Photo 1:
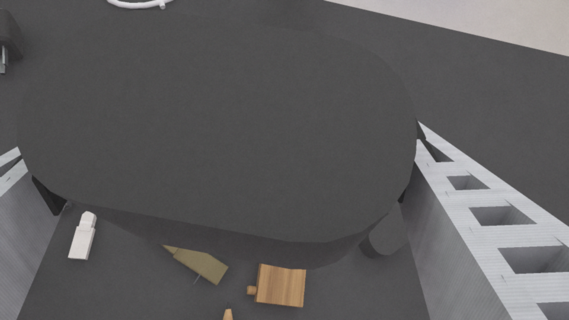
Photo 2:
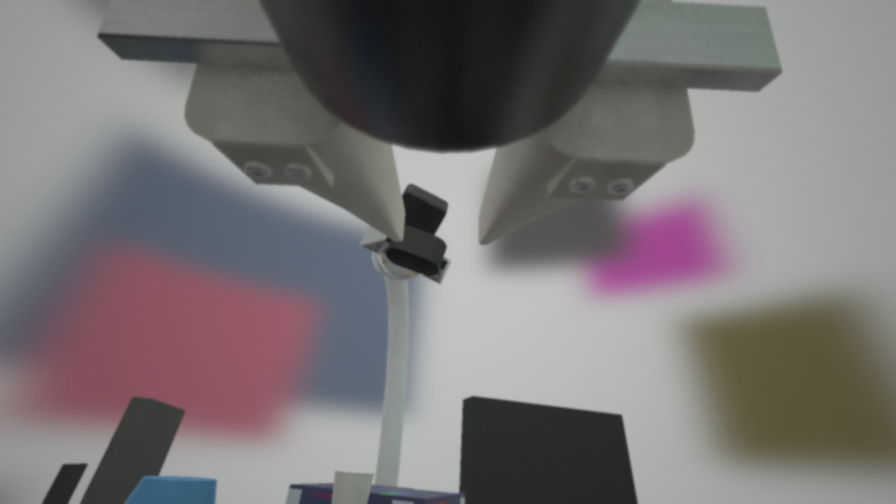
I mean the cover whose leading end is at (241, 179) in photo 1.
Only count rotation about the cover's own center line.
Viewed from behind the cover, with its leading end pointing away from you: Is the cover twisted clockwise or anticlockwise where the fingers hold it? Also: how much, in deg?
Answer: clockwise, 13°
